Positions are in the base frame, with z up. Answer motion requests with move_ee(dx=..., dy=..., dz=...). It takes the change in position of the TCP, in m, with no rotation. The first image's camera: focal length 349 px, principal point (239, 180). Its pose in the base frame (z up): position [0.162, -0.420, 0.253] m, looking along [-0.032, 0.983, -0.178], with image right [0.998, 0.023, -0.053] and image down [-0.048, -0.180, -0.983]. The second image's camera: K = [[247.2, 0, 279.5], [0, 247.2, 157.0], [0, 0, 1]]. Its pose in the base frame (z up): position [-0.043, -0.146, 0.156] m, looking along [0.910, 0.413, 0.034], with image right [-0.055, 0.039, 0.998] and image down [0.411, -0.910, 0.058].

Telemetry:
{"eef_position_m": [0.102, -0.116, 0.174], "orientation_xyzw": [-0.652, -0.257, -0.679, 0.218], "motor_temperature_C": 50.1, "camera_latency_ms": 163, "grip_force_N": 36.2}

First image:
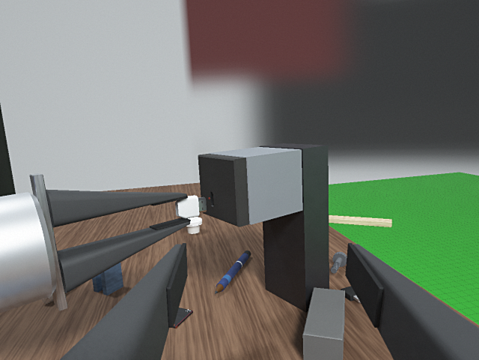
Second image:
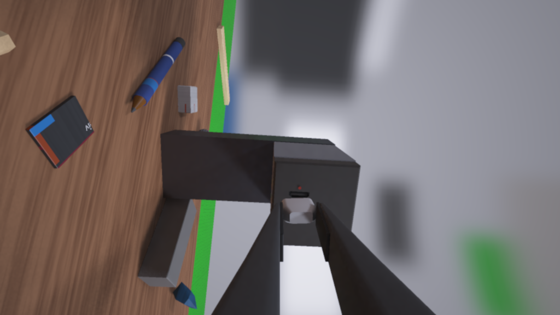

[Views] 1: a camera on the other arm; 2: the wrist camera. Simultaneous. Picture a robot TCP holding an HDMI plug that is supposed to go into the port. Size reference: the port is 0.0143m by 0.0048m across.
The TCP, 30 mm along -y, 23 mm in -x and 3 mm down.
move_ee(dx=-0.023, dy=-0.030, dz=-0.003)
